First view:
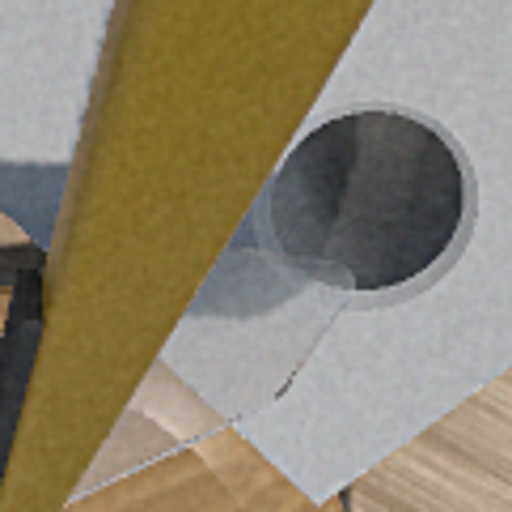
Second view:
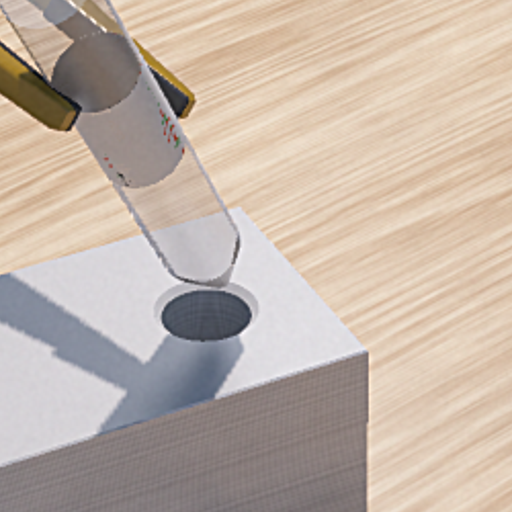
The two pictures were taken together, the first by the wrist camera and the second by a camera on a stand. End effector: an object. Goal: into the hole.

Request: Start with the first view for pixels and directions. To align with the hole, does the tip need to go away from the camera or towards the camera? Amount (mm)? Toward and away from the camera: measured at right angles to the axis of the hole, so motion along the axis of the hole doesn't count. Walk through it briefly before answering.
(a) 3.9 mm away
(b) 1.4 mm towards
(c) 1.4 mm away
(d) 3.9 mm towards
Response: The first view: tip at (338, 282), hole at (361, 211)
The second view: tip at (220, 279), hole at (206, 309)
Let g be the gap along the axis, d the offset away from the first view's camera, and s the offset to the right in the first view
s ≈ 0.9 mm
In the first view it looks 7.5 mm out along the axis: 0.42 g + 0.91 d = 7.5
In the second view it looks 6.6 mm out along the axis: 0.81 g - 0.39 d + 0.44 s = 6.6
Solving: g = 9.5 mm, d = 3.9 mm
Answer: d
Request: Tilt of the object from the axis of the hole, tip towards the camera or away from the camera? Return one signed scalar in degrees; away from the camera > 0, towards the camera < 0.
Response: -6
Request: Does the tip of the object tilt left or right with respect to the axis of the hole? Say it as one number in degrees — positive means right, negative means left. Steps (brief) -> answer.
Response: Tip at (338, 282)
20 mm back along its center line: (207, 341)
If it were straight, that would be at (298, 371)
The difference has a component of 96.2 px left
At about 9.7 px/mm, that's 96.2 / 9.7 = 9.9 mm
Its tail end leans asin(9.9 / 20) = 30° that way, so its tip points right
Answer: +30
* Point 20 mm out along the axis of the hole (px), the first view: (324, 293)
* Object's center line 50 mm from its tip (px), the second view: (156, 171)
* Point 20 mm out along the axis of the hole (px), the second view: (203, 236)
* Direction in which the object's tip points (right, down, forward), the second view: [0.29, 0.49, 0.82]
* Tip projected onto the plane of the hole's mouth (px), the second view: (221, 313)
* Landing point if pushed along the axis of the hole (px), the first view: (355, 244)
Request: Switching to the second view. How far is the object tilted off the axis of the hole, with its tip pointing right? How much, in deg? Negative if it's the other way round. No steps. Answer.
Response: +15
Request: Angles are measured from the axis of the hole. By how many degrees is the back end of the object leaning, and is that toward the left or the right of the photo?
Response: 15°, toward the left.
